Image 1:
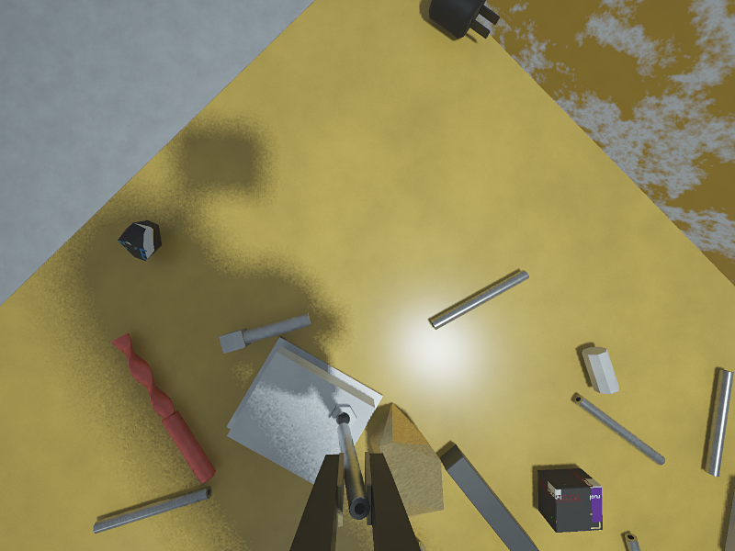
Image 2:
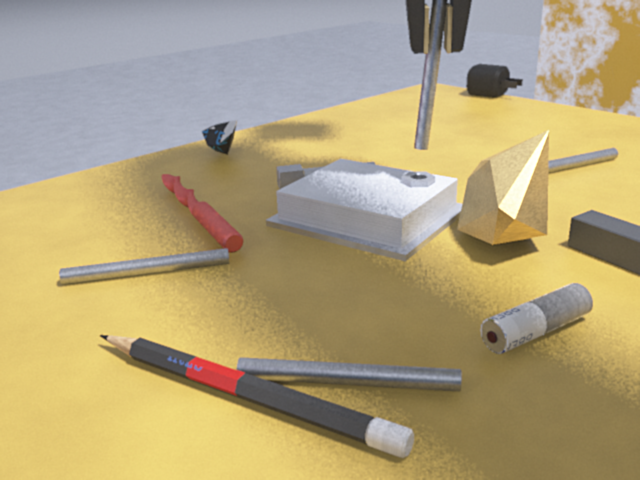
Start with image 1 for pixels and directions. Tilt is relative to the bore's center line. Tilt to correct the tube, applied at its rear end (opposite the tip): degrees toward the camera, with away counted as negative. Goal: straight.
-7°
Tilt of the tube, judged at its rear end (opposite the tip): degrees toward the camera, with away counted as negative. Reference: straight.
7°
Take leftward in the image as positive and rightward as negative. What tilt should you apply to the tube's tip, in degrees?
-6°
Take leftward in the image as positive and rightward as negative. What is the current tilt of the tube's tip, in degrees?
6°
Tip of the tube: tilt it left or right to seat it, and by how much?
Right by 6°
